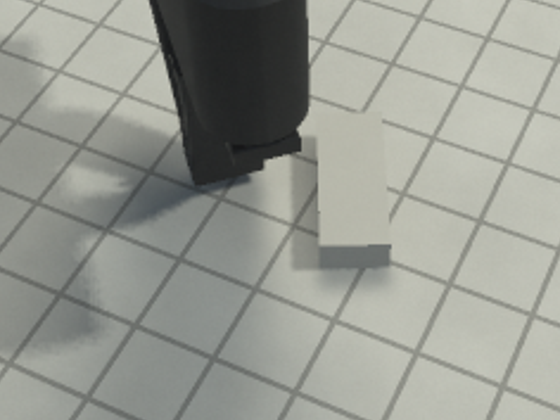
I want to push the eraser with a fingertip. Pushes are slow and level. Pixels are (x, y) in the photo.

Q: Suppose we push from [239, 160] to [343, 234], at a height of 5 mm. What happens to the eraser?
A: It slides, and turns counterclockwise by about 25° (seen from above).
